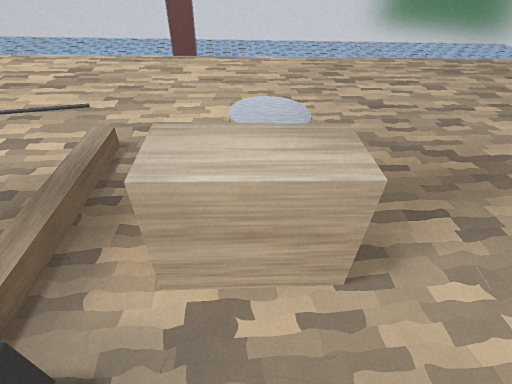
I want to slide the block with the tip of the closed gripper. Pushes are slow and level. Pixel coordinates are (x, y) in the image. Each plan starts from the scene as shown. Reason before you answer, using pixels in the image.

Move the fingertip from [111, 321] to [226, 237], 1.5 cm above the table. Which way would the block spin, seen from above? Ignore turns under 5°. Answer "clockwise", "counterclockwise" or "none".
Center of mass: [253, 208]
Looking along the push, its line passes 1.2 cm left of the center of mass.
Pushing on the left turns it clockwise.
Answer: clockwise

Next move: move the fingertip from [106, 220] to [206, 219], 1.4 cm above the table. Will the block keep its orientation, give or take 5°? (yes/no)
Center of mass: [253, 208]
Looking along the push, its line passes 1.9 cm left of the center of mass.
Pushing on the left turns it clockwise.
Answer: no
